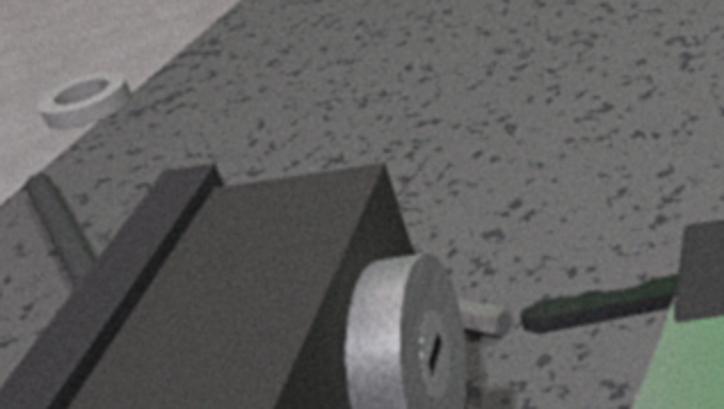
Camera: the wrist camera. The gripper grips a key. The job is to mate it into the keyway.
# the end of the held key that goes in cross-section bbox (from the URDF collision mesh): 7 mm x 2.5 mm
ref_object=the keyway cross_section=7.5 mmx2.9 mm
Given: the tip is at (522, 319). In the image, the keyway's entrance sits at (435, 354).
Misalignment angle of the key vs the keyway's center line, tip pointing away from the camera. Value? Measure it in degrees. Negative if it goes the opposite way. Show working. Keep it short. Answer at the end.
Tip at (522, 319)
20 mm back along its center line: (652, 294)
If it were straight, that would be at (654, 300)
The difference has a component of 0.7 px nearer to the camera
At about 1.03 px/mm, that's 0.7 / 1.03 = 0.7 mm
Its rear end leans asin(0.7 / 20) = 2° that way, so its tip points further from the camera
Answer: 2

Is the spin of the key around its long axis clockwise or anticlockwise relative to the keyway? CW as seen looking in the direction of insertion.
Clockwise
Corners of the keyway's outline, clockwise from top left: (437, 329), (442, 344), (432, 379), (427, 364)
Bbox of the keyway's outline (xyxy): [427, 329, 442, 379]
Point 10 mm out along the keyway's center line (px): (500, 344)
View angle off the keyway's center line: 72 degrees
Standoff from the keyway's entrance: 13.8 mm
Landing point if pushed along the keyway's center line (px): (432, 332)
